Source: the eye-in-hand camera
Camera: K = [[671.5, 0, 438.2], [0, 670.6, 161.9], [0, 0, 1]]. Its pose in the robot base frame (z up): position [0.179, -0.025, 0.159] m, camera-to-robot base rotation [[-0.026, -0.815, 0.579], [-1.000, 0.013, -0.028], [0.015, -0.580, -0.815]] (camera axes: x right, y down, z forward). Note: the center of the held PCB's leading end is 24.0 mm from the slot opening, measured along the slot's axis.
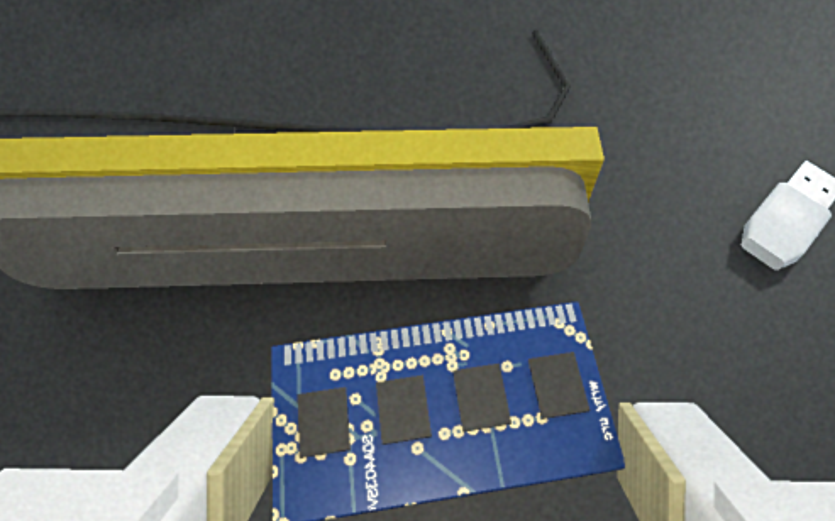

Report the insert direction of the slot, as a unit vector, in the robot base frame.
[1.00, 0.01, 0.00]
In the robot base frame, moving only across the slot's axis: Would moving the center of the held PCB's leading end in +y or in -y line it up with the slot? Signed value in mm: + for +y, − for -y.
39
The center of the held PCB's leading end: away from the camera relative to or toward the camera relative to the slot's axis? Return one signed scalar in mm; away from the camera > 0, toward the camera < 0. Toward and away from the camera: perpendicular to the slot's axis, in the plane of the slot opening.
-17
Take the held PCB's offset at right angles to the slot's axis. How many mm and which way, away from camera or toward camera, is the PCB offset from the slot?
17 mm toward the camera.
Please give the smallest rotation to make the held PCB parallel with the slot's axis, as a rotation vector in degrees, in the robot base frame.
[0, 0, -7]
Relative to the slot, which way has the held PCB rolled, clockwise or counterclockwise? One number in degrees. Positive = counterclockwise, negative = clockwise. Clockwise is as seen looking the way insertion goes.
1.2
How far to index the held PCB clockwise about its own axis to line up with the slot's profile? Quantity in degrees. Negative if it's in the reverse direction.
1.2
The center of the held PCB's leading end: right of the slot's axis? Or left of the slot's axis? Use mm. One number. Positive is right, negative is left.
37
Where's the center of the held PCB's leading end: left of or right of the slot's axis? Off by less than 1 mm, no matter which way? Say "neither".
right
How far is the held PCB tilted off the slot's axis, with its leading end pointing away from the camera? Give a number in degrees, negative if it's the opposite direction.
1.1
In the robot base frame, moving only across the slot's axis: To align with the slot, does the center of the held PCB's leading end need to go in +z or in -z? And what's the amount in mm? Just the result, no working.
-z, 11 mm
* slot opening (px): [251, 247]
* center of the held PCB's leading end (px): [427, 324]
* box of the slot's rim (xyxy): [114, 241, 384, 253]
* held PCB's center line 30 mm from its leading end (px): [453, 495]
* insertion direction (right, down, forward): [-0.04, -0.81, 0.58]
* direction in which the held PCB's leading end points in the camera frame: [-0.15, -0.80, 0.57]
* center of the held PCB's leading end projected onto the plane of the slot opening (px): [424, 216]
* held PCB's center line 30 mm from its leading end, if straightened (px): [432, 497]
